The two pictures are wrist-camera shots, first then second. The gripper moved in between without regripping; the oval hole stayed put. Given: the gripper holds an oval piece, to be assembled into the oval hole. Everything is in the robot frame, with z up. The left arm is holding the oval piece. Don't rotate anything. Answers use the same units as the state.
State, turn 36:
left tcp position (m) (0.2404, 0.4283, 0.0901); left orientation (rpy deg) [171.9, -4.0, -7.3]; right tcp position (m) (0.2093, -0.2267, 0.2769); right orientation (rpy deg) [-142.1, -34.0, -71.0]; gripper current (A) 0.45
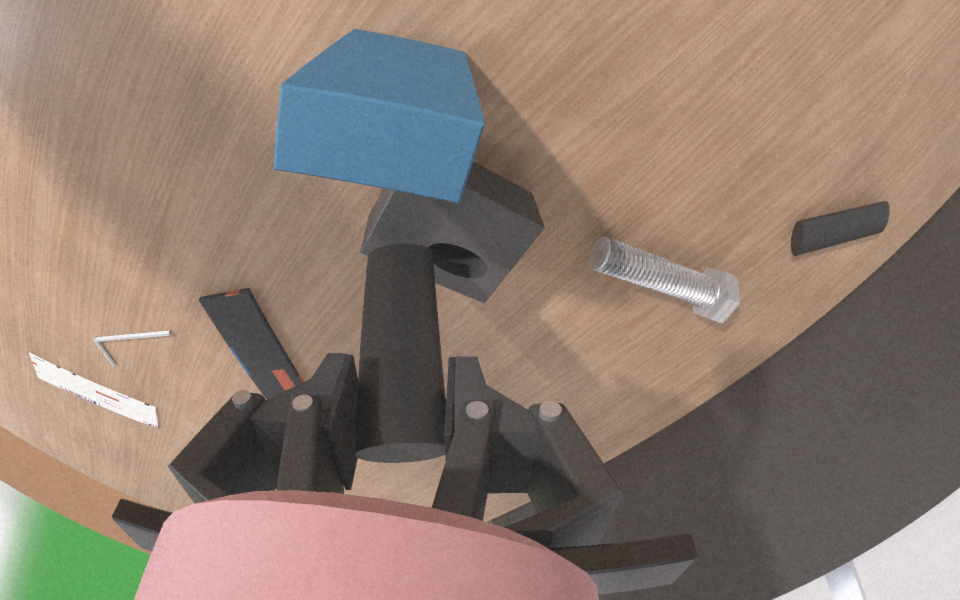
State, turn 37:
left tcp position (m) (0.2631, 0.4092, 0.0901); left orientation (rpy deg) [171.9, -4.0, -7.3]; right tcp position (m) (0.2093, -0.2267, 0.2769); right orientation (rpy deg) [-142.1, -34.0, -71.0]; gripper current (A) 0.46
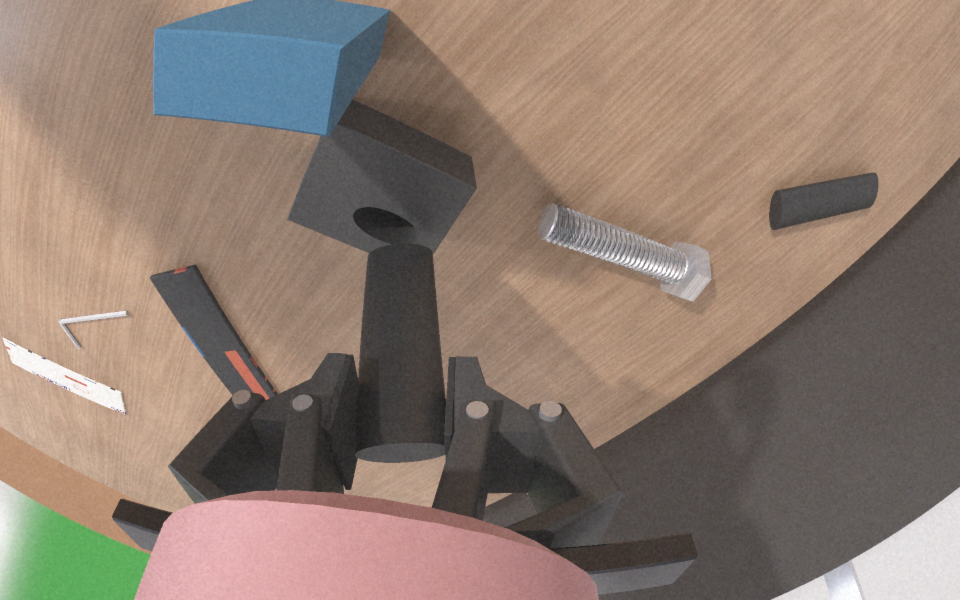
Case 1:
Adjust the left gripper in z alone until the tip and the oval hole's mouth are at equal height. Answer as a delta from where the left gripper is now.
(0.0000, 0.0000, -0.0067)
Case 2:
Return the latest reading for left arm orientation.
[171.9, -4.0, -7.3]
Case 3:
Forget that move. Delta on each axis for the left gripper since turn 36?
(0.0227, -0.0191, 0.0000)
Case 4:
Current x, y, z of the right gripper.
(0.2093, -0.2267, 0.2769)
